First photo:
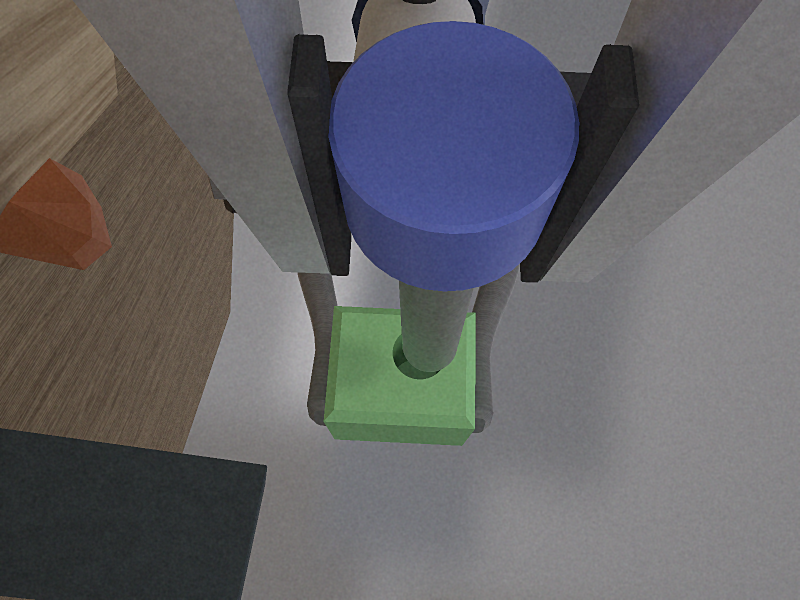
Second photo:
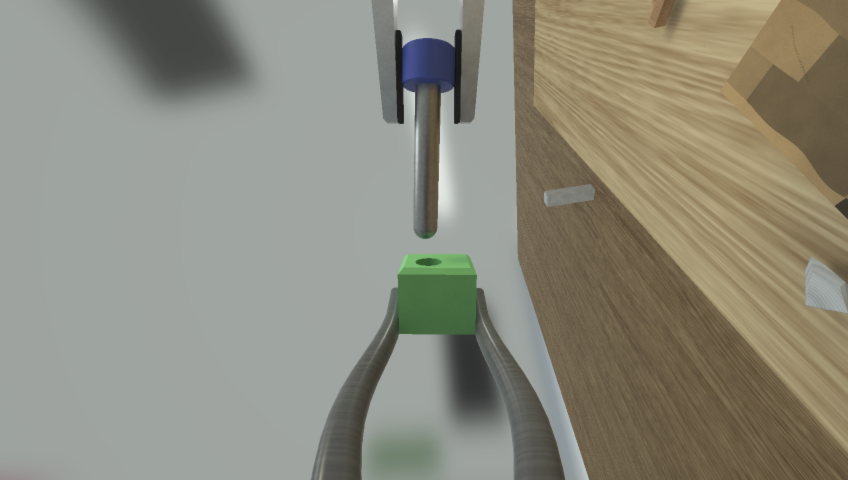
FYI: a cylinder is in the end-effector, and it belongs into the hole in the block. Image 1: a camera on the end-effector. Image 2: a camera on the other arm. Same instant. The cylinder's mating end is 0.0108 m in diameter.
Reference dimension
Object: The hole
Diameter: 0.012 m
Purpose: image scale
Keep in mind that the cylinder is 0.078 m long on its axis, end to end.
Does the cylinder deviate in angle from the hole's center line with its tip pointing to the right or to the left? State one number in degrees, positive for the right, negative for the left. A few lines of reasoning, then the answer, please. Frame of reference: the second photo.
Tip at (425, 238)
50 mm back along its center line: (427, 122)
If it were straight, that would be at (424, 121)
The difference has a component of 3.2 px to the right
At about 2.38 px/mm, that's 3.2 / 2.38 = 1.3 mm
Its back end leans asin(1.3 / 50) = 1° that way, so its tip points to the left
=> -1
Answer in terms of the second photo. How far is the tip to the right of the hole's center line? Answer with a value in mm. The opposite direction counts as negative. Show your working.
Tip at (425, 238), hole at (428, 261)
Gap along the axis ≈ 10.0 mm
Pushed straight in, it lands at (425, 260)
Its miss has a component of 3.4 px to the left
Scale that way ≈ 2.22 px/mm
Offset = 3.4 / 2.22 = 1.5 mm
=> -1.5
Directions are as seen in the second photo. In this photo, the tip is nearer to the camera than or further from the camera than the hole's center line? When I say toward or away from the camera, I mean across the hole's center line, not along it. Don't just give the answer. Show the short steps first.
The second photo: tip at (425, 238), hole at (428, 261)
The first photo: tip at (429, 351), hole at (419, 352)
Let g be the gap along the axis, d the offset away from the second photo's camera, and s the offset to the right in the second photo
s ≈ -1.5 mm
In the second photo it looks 10.3 mm out along the axis: 0.96 g + 0.28 d = 10.3
In the first photo it looks 0.6 mm out along the axis: 0.28 g - 0.95 d - 0.13 s = 0.6
Solving: g = 10.0 mm, d = 2.5 mm
=> further
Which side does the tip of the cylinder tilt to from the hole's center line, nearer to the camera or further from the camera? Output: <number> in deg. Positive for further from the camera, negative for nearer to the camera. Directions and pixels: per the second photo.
-1
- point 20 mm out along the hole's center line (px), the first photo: (423, 324)
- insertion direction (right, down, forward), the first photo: [-0.01, 0.35, 0.93]
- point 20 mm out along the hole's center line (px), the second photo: (428, 217)
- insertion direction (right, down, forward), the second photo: [0.00, 0.98, 0.19]
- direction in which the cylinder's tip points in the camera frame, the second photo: [-0.02, 0.99, 0.16]
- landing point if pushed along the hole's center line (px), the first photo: (426, 363)
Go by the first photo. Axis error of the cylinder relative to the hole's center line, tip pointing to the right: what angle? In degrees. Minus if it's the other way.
+1
